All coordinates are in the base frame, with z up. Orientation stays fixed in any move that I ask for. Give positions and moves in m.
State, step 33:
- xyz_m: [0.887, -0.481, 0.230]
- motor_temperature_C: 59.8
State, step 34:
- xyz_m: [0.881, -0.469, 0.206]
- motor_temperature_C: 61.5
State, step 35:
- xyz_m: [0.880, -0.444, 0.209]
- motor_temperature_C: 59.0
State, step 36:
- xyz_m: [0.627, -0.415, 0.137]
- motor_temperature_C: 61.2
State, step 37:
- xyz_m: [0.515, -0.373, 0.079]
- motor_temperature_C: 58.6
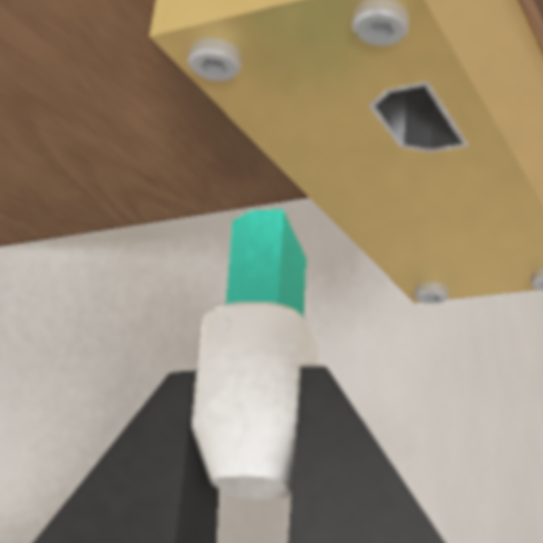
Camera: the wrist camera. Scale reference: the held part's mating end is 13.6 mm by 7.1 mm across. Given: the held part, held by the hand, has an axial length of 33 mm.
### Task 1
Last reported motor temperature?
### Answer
58.6 C
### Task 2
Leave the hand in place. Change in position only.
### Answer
[0.000, 0.000, 0.000]
